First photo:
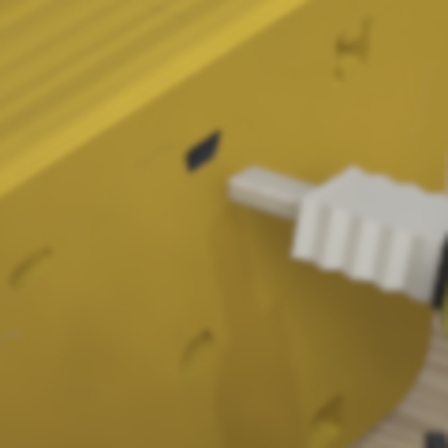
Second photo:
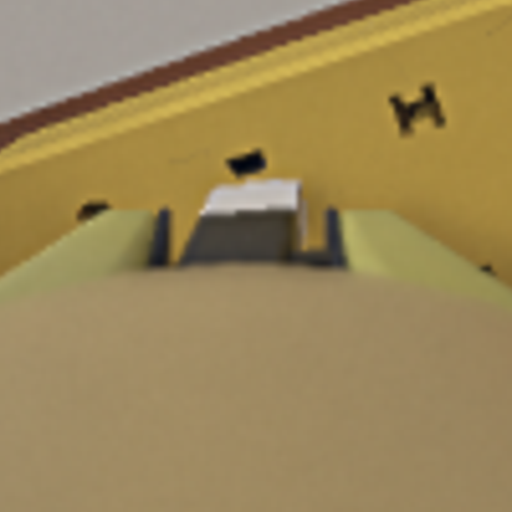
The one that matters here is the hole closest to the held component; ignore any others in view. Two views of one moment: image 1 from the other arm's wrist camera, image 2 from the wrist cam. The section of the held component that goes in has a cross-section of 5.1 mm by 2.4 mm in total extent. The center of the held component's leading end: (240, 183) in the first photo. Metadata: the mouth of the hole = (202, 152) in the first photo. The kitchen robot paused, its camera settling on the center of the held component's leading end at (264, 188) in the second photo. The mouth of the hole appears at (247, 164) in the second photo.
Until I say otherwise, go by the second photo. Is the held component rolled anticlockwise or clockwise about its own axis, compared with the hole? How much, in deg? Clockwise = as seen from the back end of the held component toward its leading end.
Unclear from this view: probably between 32.0° clockwise and 3.0° clockwise. I'd look again from closer, or from another side.
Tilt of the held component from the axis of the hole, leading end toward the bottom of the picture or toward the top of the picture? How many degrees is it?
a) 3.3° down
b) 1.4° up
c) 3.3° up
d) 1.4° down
a
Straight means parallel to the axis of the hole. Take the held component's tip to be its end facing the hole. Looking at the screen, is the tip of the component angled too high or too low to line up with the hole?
Too low
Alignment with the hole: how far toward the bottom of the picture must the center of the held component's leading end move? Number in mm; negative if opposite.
-2.3
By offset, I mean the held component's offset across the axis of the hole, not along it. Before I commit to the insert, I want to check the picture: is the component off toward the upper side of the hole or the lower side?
It's off toward the lower side in the picture.
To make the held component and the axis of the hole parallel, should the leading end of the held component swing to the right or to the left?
Right
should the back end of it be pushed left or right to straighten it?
left
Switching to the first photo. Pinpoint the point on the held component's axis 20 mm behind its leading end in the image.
(428, 245)
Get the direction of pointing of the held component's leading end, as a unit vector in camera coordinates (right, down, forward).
[-0.86, -0.30, 0.41]
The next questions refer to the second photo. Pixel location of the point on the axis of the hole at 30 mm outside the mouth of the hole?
(184, 241)
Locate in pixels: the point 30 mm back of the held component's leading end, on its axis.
(242, 261)
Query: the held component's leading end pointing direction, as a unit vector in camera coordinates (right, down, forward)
[0.09, -0.20, 0.98]
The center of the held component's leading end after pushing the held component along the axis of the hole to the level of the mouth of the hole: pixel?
(269, 181)
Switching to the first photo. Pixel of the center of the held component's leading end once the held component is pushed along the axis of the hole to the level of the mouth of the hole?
(214, 172)
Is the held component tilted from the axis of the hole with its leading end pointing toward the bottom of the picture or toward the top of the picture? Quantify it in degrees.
Down, 5.8°
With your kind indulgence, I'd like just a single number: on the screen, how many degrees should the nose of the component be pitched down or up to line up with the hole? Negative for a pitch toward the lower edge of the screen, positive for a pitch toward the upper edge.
+5.8°
